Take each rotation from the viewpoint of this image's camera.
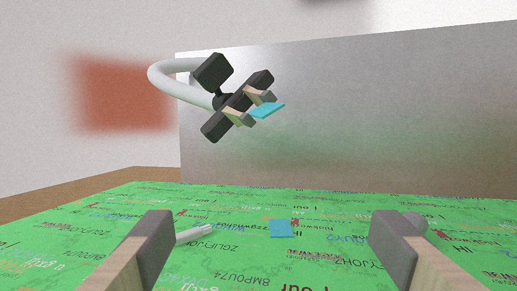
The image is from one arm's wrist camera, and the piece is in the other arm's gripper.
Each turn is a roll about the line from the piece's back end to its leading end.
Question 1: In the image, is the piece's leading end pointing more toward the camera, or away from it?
Toward
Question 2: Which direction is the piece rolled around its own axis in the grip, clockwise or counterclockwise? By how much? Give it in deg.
Clockwise, 16 degrees
